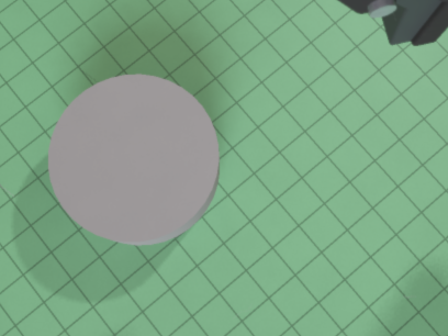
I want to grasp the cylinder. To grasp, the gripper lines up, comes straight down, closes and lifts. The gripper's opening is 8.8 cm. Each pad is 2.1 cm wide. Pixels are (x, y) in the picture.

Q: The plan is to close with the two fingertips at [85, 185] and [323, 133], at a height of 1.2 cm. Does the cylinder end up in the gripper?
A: No
